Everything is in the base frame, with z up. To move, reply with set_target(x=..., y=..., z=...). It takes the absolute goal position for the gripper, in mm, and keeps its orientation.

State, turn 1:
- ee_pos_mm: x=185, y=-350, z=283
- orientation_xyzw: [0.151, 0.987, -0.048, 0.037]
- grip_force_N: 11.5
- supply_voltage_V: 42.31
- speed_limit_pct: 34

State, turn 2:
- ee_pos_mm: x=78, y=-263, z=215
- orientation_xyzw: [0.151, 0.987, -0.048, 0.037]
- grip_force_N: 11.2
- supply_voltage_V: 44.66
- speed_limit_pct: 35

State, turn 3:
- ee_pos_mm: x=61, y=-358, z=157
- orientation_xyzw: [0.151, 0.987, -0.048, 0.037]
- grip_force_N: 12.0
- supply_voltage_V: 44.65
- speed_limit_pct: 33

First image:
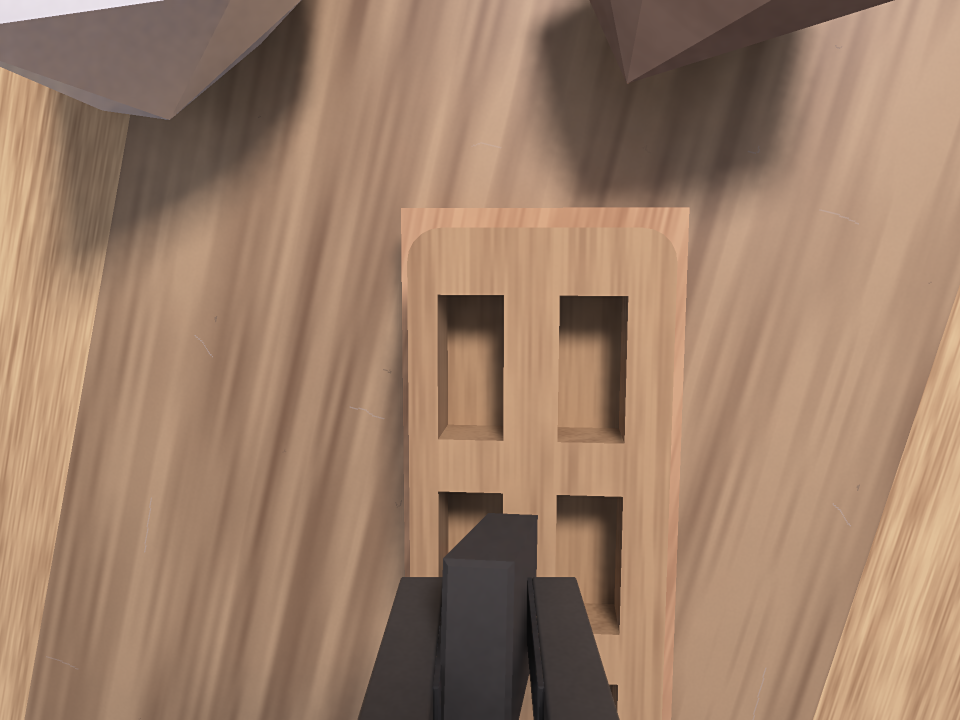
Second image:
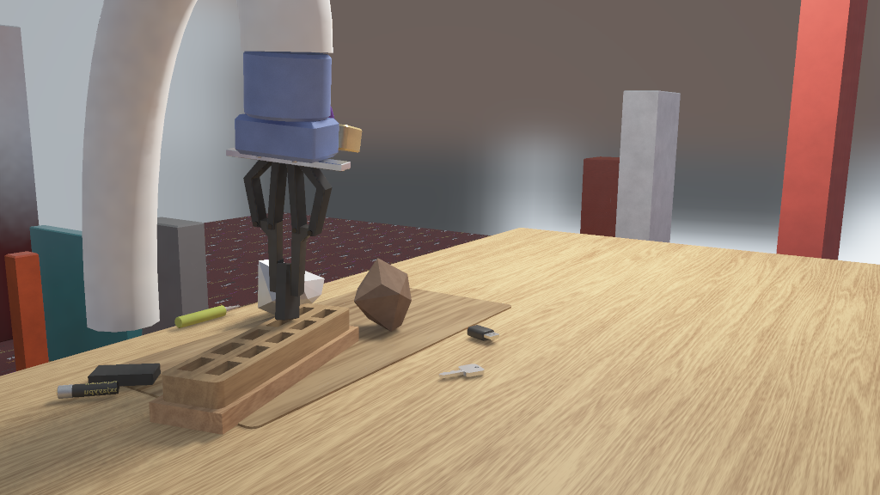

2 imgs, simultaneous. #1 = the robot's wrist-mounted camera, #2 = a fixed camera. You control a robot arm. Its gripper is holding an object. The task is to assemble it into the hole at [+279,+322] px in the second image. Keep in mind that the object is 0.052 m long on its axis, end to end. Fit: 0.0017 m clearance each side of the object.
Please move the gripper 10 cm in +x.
set_target(x=161, y=-358, z=157)
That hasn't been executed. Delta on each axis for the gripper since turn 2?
x=-17, y=-95, z=-58
